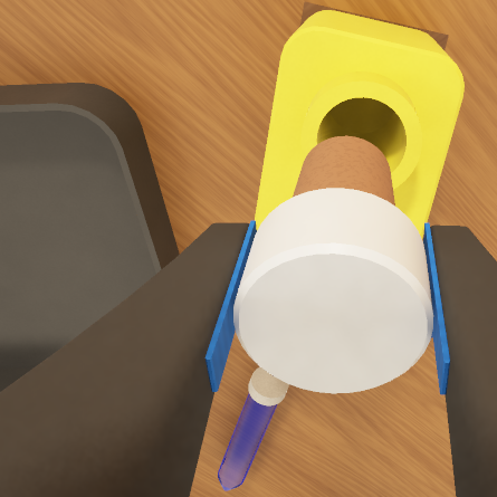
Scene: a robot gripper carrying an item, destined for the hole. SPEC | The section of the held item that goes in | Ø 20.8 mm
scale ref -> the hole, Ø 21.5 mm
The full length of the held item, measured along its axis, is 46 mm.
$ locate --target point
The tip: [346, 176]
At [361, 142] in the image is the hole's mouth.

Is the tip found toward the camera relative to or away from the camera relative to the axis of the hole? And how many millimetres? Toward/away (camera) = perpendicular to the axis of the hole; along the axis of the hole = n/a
3 mm away
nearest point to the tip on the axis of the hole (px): [361, 165]
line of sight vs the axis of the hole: 17°

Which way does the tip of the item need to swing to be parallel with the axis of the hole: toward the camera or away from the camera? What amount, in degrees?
9° away

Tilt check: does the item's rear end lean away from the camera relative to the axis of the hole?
yes
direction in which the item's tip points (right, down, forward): [0.01, -0.52, 0.85]
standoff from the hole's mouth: 17 mm
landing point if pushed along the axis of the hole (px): [348, 152]
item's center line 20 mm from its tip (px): [341, 229]
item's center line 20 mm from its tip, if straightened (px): [343, 215]

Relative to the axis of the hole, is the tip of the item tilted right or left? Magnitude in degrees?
1° right
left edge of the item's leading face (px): [301, 174]
